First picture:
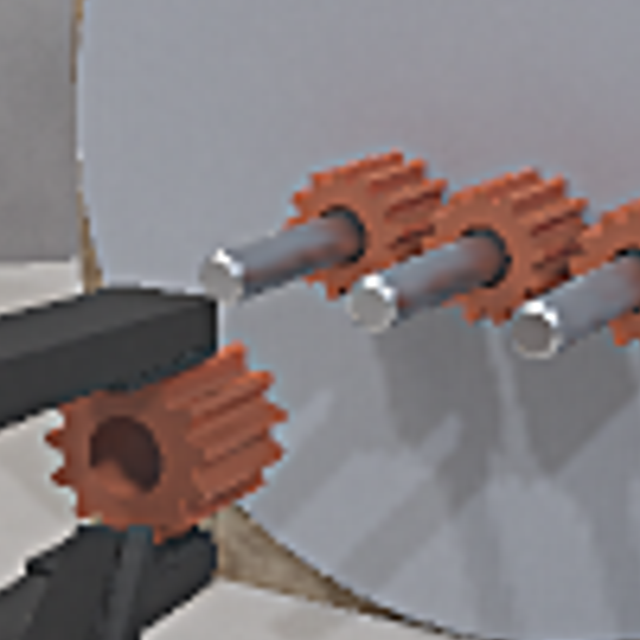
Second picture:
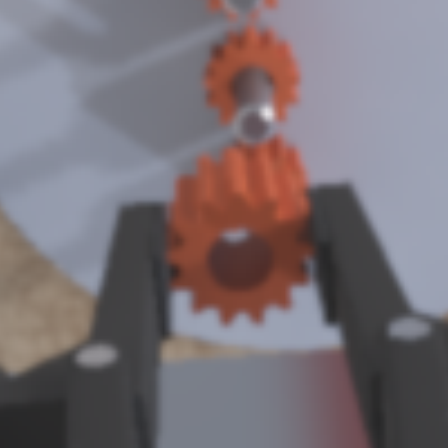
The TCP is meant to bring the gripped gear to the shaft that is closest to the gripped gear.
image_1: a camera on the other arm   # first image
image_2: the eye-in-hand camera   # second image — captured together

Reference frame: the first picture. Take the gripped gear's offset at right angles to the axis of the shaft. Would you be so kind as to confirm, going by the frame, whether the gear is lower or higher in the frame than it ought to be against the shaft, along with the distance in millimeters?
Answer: Lower, 4.9 mm

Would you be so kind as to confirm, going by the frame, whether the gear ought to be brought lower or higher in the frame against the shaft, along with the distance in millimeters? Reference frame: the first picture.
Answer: Higher, 4.9 mm

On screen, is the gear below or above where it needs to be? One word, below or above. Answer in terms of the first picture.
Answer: below

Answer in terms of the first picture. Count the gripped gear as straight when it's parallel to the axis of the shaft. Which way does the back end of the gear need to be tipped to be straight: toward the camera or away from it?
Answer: The back end needs to be tipped away from the camera.
